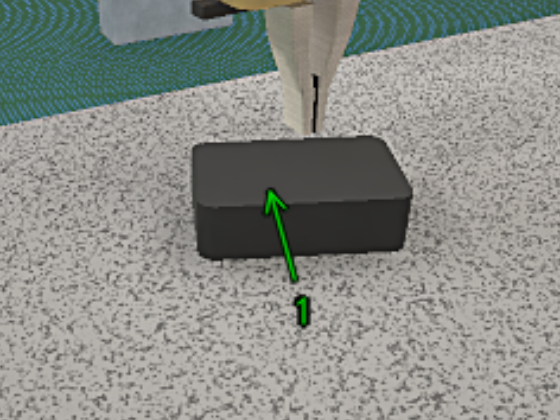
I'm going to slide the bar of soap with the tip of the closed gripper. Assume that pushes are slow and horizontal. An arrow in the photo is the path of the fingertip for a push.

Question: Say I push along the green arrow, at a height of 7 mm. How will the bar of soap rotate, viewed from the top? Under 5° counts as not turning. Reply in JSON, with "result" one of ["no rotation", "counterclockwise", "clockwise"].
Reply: {"result": "clockwise"}
